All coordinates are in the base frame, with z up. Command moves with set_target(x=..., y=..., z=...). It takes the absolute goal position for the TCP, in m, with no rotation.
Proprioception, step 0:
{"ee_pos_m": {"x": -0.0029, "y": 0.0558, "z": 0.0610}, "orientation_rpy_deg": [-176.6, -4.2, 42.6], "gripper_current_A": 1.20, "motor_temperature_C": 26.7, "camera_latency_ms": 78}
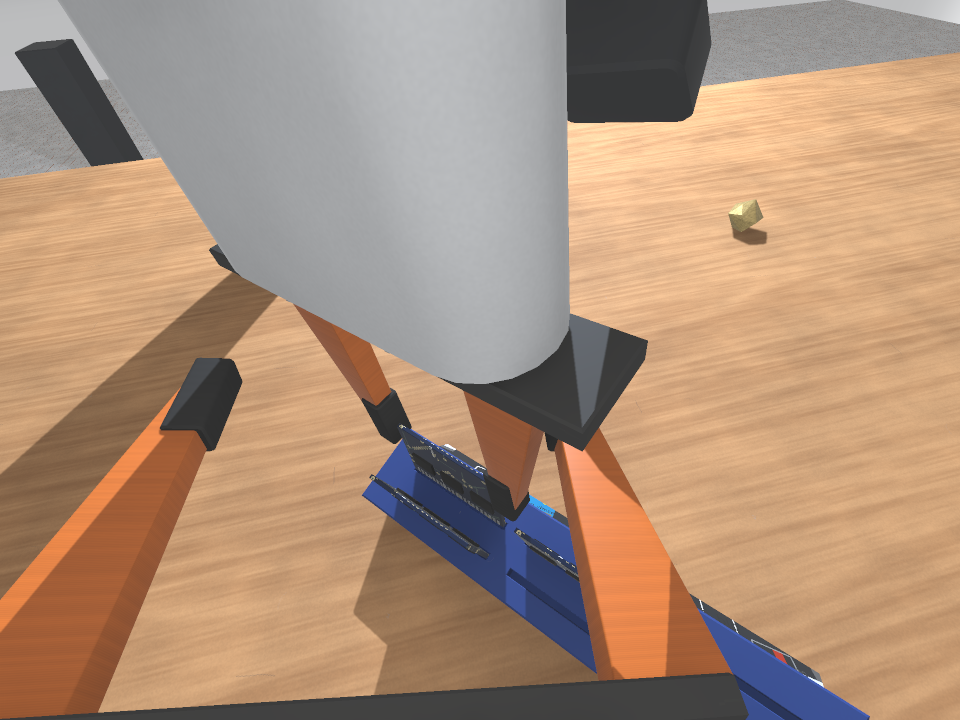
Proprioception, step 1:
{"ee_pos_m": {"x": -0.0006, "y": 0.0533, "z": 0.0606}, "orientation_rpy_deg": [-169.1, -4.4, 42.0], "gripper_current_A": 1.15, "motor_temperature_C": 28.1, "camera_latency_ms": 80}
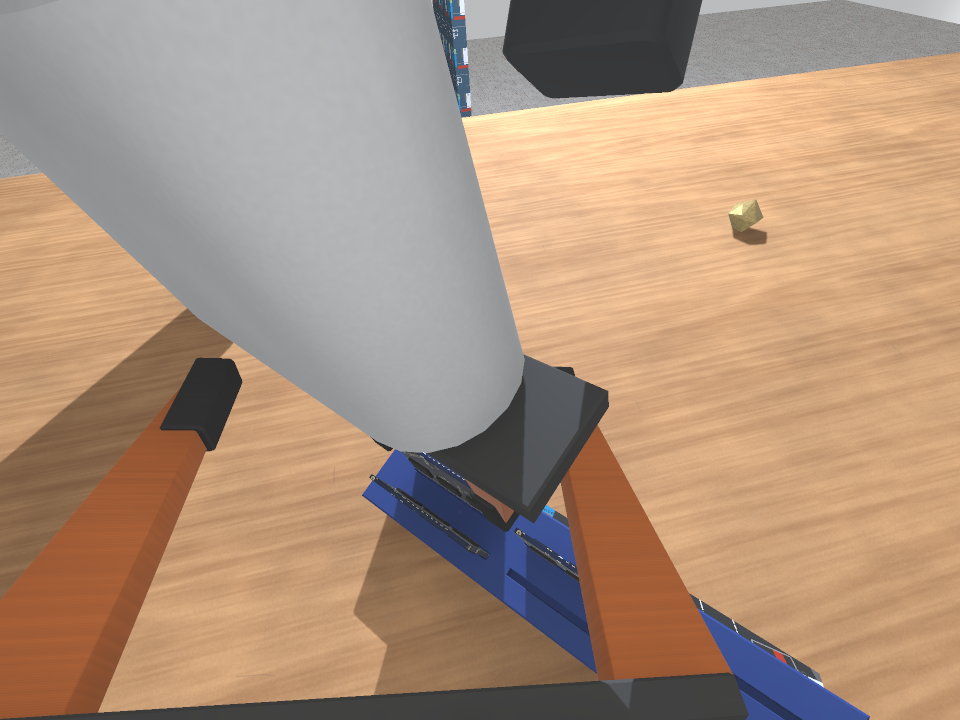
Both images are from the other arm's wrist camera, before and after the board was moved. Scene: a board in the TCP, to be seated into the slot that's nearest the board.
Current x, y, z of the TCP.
{"x": -0.0006, "y": 0.0533, "z": 0.0606}

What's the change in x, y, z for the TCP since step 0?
{"x": 0.0023, "y": -0.0025, "z": -0.0004}
